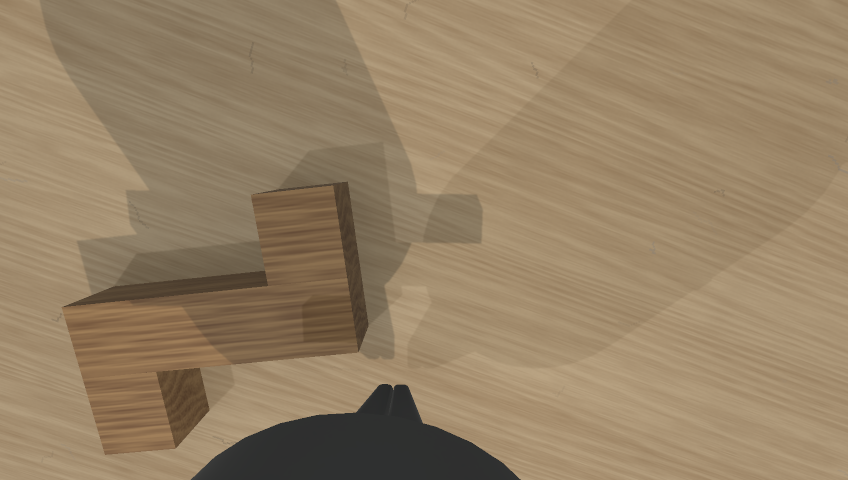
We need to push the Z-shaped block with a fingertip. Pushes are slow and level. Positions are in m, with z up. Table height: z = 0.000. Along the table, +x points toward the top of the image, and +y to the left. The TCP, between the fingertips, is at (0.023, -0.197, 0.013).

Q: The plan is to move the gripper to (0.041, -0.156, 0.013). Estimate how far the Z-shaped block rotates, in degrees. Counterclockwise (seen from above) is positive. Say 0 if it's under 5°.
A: 12
